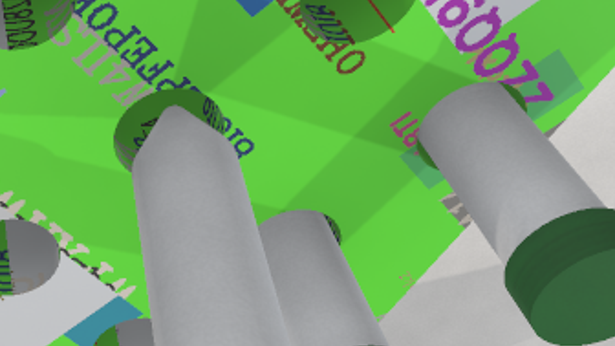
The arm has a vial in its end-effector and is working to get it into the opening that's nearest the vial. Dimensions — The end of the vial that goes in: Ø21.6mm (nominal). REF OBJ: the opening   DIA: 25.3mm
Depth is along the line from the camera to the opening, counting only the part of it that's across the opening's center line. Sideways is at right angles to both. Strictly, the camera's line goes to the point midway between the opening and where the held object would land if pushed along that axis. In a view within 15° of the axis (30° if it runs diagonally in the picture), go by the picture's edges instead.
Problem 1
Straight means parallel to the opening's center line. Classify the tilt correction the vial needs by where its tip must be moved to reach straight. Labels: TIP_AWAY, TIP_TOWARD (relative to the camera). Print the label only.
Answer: TIP_TOWARD
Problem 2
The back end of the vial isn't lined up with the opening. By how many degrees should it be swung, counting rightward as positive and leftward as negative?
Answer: +5°
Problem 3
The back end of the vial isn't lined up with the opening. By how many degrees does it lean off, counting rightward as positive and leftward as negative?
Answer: -5°
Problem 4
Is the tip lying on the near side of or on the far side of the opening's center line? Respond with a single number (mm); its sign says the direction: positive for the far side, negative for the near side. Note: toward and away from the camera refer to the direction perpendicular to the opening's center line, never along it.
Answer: -6.0
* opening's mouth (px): (169, 136)
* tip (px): (173, 115)
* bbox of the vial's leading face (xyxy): [161, 105, 186, 126]
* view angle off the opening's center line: 38°
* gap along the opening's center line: 1.5 mm
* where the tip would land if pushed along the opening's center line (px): (172, 111)
